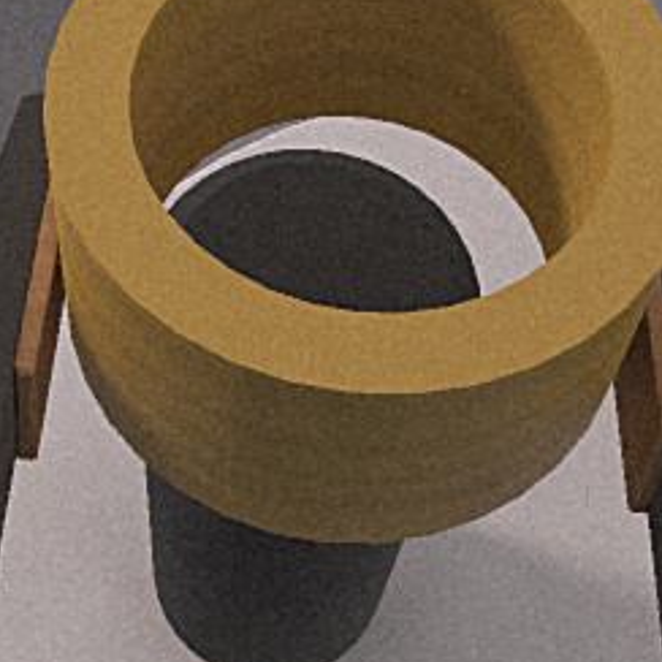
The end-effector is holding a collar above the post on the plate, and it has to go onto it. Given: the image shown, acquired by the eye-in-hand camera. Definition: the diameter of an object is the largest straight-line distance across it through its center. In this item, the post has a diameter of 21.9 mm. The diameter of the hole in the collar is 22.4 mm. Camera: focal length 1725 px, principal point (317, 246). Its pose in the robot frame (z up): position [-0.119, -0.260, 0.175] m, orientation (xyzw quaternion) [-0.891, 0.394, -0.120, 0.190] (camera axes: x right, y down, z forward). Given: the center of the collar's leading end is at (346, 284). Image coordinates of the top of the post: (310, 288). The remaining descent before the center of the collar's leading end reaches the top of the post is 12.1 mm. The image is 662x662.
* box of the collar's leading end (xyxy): [67, 64, 621, 543]
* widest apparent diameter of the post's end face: 290 px
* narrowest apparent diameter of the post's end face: 262 px
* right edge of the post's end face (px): (453, 312)
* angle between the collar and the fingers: 78°
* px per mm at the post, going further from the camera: 14.8
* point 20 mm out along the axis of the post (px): (334, 128)
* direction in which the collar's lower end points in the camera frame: [-0.06, 0.52, 0.85]
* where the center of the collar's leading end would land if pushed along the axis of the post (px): (330, 367)
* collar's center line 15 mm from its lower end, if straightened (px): (372, 150)
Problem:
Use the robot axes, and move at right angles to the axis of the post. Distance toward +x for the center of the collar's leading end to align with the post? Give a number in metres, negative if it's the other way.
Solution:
0.0031
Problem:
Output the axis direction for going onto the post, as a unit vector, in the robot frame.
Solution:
[0.00, 0.00, -1.00]
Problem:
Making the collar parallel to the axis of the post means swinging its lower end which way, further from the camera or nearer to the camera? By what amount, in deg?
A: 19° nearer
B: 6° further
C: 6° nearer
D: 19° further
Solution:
B
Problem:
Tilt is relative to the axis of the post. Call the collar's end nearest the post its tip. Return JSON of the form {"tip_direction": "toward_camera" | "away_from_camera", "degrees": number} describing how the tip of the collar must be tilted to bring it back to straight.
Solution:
{"tip_direction": "away_from_camera", "degrees": 6}
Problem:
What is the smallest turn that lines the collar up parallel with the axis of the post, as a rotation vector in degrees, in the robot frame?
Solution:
[4, -4, 0]
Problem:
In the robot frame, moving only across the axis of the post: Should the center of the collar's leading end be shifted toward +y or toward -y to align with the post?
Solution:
+y
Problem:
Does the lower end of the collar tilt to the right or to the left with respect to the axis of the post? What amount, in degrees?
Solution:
right, 1°
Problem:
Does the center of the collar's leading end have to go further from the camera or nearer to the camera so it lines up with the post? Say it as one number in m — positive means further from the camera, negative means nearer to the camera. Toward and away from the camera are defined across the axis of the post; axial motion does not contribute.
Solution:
0.0049
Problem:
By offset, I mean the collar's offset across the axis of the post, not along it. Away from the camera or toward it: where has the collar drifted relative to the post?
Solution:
Toward it
